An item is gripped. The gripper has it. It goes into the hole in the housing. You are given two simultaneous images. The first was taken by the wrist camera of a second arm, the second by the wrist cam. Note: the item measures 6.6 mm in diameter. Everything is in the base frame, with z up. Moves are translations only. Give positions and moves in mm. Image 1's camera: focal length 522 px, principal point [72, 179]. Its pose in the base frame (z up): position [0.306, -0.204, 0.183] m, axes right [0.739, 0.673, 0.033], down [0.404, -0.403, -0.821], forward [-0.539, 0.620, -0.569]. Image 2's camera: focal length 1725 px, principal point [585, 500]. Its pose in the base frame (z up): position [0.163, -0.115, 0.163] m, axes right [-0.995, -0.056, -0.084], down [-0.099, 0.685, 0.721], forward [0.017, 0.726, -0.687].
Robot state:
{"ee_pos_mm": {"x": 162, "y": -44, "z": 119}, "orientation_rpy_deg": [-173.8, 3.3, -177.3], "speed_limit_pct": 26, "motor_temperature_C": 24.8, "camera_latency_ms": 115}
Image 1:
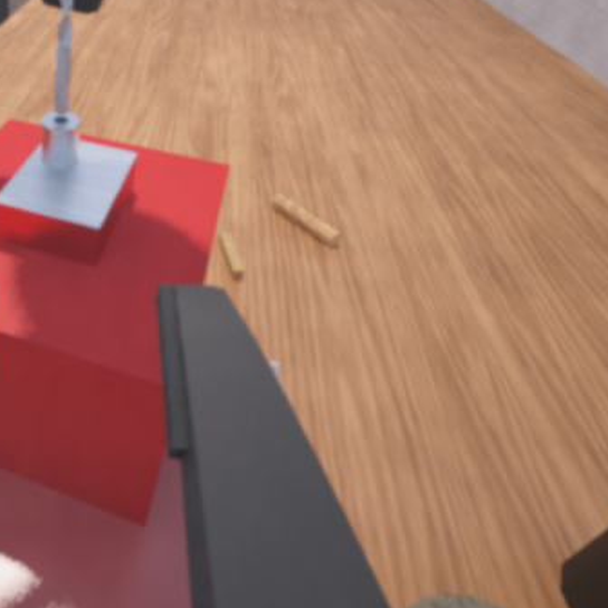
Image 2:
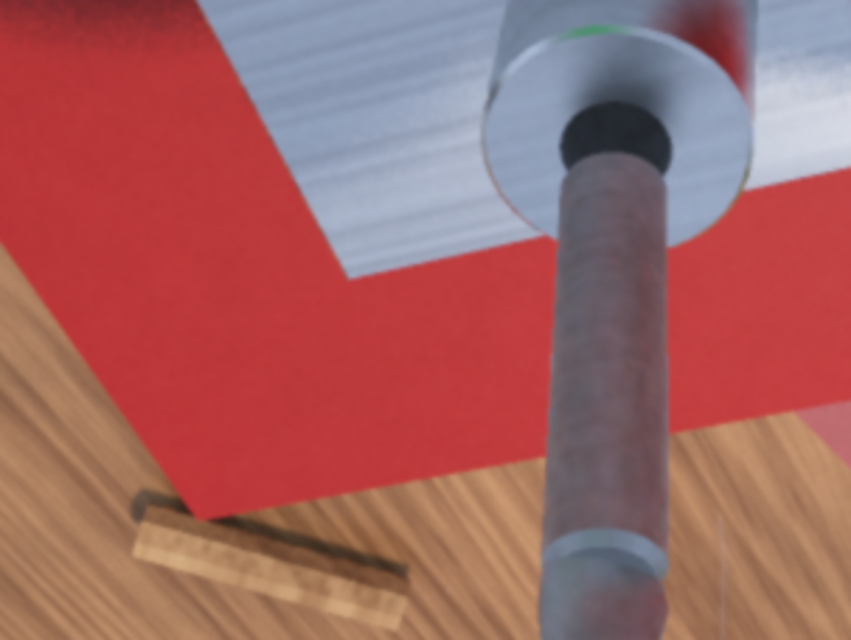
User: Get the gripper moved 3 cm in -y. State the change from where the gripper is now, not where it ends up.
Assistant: {"x": 0, "y": -30, "z": 0}
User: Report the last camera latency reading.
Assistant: 115 ms
